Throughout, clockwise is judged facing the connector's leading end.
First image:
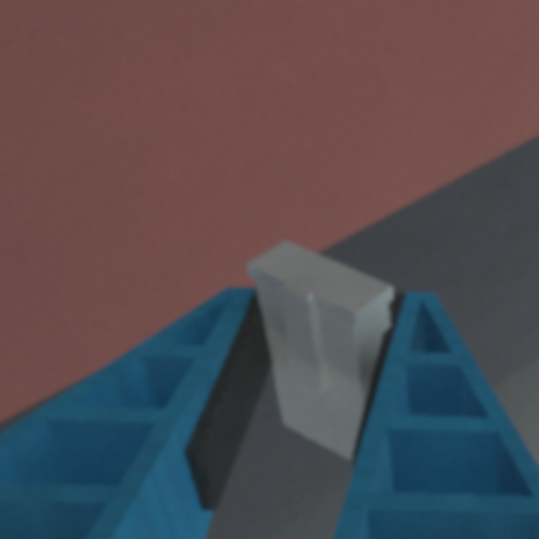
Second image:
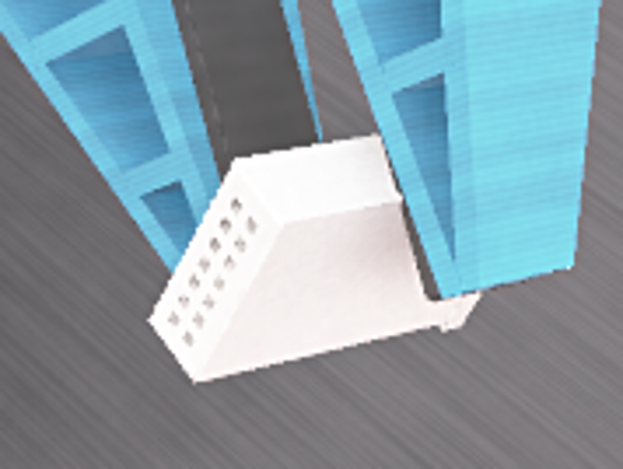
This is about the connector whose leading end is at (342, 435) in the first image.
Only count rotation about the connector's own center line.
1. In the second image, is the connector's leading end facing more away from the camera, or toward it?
Toward

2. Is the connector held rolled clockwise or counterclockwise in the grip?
Counterclockwise
